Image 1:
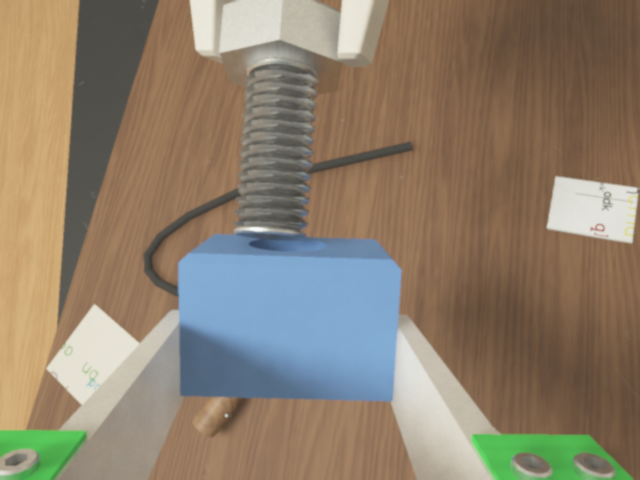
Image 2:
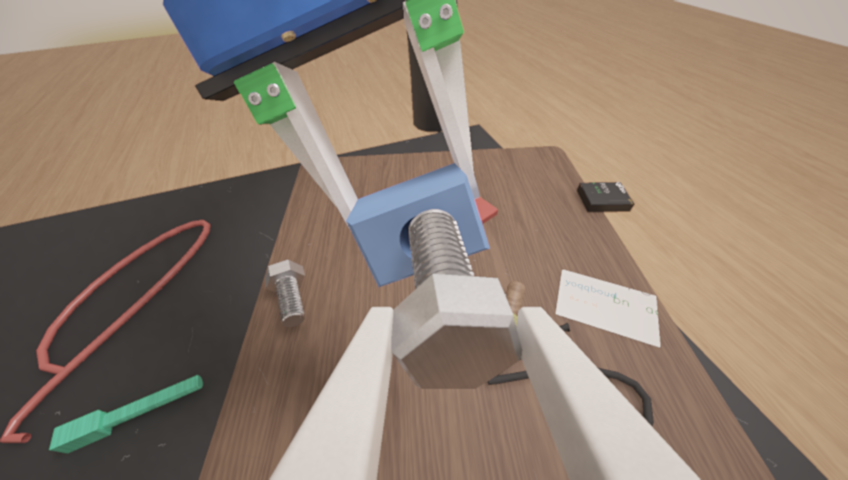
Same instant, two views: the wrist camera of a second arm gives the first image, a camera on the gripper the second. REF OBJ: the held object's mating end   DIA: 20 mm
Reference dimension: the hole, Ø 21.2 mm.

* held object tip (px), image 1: (270, 236)
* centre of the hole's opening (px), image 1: (288, 244)
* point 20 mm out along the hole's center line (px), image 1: (290, 169)
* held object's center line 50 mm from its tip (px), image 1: (284, 54)
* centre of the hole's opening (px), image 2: (424, 238)
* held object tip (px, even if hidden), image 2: (432, 229)
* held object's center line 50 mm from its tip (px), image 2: (455, 331)
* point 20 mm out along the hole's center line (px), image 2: (428, 259)
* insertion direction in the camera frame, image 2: [-0.05, -0.38, 0.93]
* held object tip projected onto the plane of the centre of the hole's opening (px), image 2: (432, 227)
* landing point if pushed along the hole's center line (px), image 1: (270, 246)

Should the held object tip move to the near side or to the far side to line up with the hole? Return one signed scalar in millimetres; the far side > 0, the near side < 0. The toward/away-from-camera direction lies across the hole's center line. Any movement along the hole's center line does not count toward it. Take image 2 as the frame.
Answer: 4.5

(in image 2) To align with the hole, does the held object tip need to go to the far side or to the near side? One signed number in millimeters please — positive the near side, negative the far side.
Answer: -4.5

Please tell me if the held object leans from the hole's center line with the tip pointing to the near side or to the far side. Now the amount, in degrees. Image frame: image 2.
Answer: near side, 14.7°

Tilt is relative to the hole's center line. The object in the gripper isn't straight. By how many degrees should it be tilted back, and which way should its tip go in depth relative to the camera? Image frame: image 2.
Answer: 14.7°, tip away from the camera

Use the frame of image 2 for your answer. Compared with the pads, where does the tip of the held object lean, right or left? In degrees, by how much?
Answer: left, 6.0°

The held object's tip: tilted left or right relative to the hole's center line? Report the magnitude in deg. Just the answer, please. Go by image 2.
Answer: left, 0.5°

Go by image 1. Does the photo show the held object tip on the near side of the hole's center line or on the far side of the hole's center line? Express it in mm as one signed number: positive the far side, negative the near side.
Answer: -3.5

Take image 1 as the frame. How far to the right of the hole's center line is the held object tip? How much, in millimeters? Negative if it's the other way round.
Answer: -4.7
